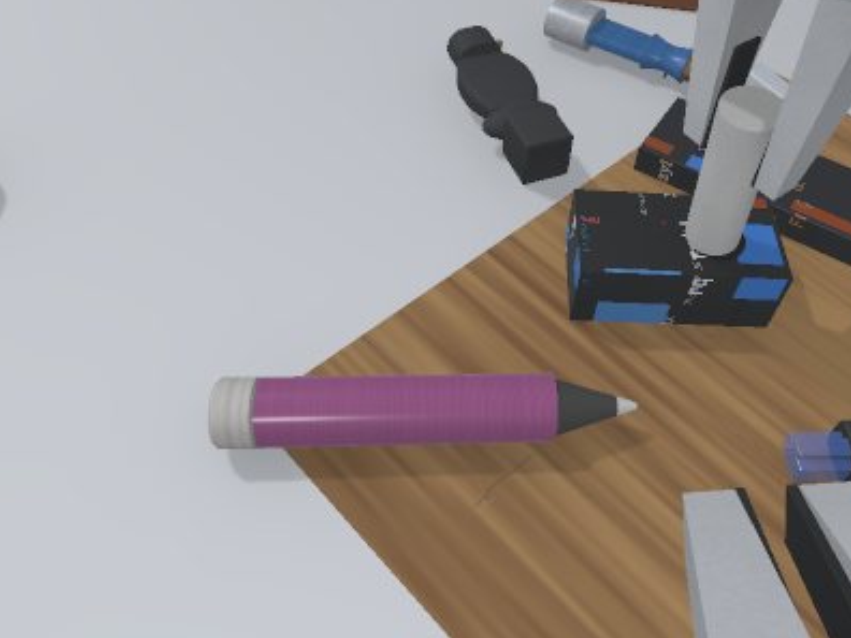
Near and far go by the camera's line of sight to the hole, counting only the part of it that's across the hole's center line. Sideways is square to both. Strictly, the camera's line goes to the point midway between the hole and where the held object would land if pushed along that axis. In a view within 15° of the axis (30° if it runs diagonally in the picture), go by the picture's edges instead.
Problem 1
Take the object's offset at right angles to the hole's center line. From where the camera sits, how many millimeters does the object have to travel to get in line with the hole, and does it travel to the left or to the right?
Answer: 1.6 mm, to the right
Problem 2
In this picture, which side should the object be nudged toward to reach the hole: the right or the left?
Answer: It should be nudged toward the right.
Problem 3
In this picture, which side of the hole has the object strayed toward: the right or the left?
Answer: It has strayed toward the left.
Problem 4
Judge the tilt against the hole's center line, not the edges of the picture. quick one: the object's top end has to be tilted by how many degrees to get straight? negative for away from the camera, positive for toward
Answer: -6°
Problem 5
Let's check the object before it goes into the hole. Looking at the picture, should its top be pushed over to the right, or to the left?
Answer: Right
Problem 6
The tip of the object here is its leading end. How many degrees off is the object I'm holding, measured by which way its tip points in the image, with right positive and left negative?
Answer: 3°
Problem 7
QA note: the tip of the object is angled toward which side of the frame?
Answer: Right
